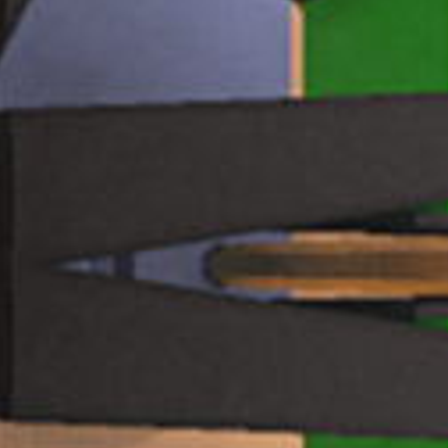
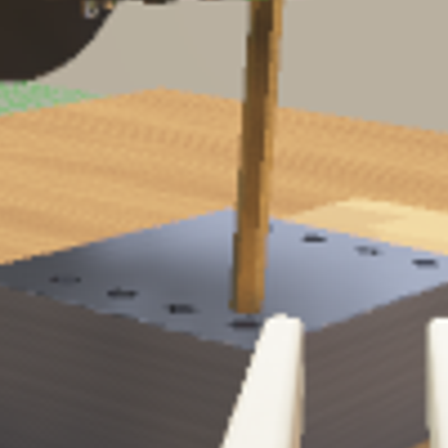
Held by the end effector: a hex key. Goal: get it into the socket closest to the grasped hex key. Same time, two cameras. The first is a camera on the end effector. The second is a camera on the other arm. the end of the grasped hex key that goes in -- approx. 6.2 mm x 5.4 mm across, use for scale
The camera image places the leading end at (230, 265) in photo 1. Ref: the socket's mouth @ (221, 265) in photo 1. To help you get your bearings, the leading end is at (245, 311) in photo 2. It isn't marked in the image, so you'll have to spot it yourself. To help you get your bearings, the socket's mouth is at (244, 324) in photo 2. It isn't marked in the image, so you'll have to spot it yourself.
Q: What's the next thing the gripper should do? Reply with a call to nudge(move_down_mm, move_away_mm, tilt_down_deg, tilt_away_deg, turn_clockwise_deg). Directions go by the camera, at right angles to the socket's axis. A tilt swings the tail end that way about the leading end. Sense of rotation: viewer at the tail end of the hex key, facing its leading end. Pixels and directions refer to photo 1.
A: nudge(0.0, -0.1, 0, 0, 0)
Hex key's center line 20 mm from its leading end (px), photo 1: (304, 265)
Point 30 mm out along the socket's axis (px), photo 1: (335, 265)
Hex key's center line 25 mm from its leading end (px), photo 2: (254, 177)
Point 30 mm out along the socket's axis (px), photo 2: (255, 164)
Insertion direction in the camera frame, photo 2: [-0.07, 0.99, 0.08]
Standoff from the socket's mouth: 2.6 mm
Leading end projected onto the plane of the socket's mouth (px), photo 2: (244, 325)
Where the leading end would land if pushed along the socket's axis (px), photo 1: (221, 265)
